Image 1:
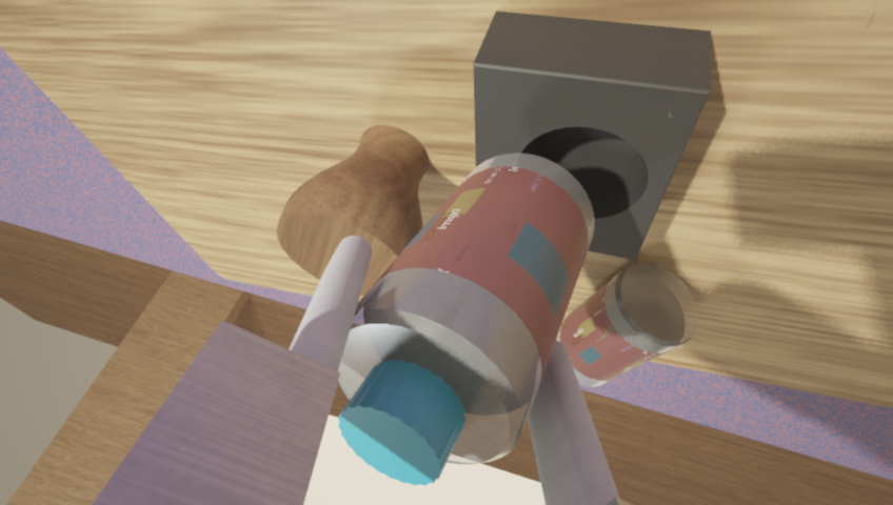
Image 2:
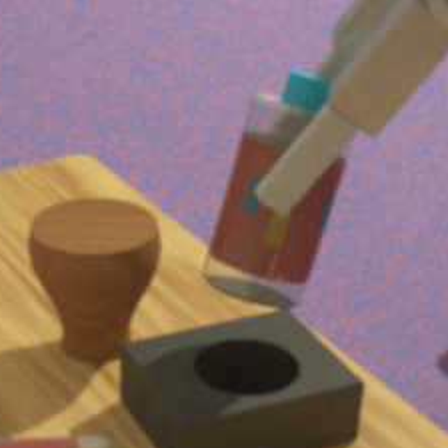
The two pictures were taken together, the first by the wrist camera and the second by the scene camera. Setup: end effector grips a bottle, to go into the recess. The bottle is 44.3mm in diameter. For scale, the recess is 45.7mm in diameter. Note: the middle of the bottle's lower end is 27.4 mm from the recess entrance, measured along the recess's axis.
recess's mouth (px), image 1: (579, 177)
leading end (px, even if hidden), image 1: (525, 215)
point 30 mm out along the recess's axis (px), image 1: (566, 243)
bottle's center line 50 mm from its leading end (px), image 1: (467, 312)
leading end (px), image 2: (250, 291)
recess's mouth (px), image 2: (246, 366)
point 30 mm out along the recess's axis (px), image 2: (250, 305)
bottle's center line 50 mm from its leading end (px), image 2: (285, 177)
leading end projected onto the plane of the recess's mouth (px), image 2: (246, 346)
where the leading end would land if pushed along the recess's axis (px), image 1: (540, 156)
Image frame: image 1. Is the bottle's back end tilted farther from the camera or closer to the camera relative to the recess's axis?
closer
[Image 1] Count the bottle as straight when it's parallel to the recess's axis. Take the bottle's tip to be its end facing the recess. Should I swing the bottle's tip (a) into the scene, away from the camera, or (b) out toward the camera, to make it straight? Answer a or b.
b
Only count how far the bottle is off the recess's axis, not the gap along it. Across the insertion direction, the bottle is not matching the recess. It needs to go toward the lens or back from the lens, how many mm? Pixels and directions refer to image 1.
Back from the lens, 6.6 mm.
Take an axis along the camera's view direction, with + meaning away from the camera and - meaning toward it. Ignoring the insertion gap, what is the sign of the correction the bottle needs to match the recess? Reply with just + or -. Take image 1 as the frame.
+
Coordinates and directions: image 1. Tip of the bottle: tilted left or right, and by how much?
Right by 8°
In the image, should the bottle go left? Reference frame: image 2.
No
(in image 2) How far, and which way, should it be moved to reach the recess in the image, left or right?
0.7 mm right
